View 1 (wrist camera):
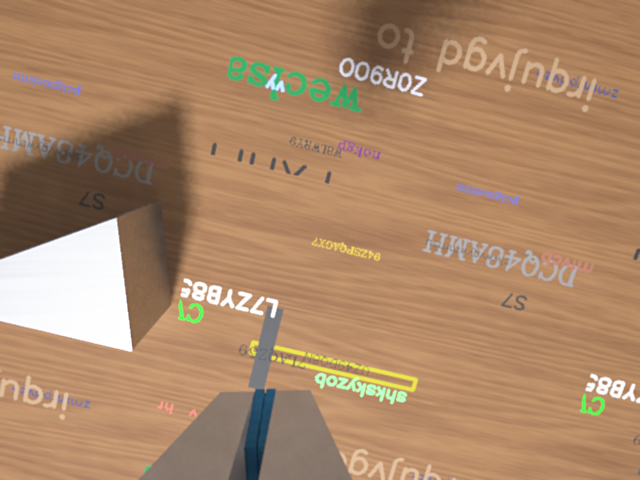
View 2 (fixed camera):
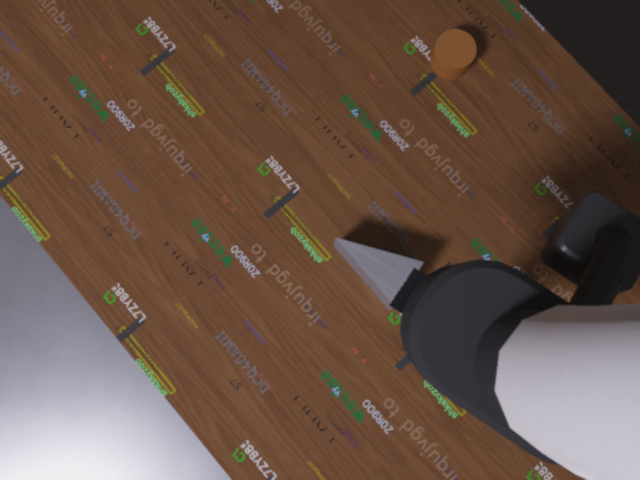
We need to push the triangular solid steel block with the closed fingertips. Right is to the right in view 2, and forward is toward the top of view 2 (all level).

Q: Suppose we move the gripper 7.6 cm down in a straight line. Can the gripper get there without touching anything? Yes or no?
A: Yes
